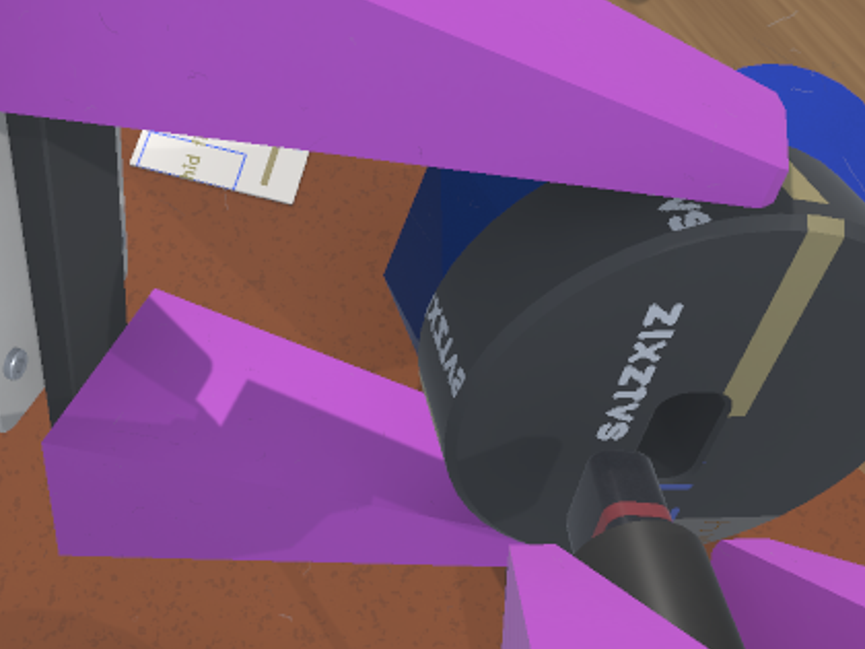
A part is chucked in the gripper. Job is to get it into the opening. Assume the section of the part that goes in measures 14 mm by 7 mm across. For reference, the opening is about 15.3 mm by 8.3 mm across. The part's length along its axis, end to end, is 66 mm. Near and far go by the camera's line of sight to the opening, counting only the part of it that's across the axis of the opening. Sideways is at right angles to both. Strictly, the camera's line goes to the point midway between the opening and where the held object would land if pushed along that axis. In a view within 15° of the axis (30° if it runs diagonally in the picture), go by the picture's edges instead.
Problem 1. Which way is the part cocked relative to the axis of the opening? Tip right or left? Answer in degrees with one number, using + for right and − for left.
5
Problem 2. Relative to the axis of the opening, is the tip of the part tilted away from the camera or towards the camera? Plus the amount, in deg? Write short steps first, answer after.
If it were straight, the part would be seen about 55° from end-on
It's seen about 48° from end-on
Its back end leans 55 - 48 = 7° towards the camera, so its tip points away from the camera
So: 7° away
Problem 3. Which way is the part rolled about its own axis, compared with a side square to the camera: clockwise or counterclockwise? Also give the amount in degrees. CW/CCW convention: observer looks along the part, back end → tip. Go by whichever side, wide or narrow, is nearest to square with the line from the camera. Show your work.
Across its tip, its midline runs from (577, 488) to (635, 493)
Square to the camera, that would run from (576, 497) to (635, 484)
So it's rolled about 26° clockwise
So: 26° clockwise
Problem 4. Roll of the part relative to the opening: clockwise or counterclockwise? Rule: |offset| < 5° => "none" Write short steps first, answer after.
Across its tip, its midline runs from (577, 488) to (635, 493)
Matched to the opening, that would run from (577, 488) to (635, 493)
So it's rolled about 0°
So: none
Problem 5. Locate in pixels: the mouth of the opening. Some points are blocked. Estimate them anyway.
(677, 440)
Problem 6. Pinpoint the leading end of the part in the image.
(606, 490)
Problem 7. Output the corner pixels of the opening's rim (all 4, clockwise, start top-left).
(664, 396), (734, 395), (688, 480), (624, 482)
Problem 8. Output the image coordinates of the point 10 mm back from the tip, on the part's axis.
(625, 557)
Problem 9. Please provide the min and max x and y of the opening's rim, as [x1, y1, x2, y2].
[624, 395, 734, 482]
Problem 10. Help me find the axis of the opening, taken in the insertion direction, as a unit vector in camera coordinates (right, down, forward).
[-0.03, -0.68, 0.73]
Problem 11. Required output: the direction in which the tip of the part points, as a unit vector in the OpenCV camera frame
[0.11, -0.64, 0.76]
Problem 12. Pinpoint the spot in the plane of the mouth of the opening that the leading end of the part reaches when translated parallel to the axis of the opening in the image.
(587, 448)
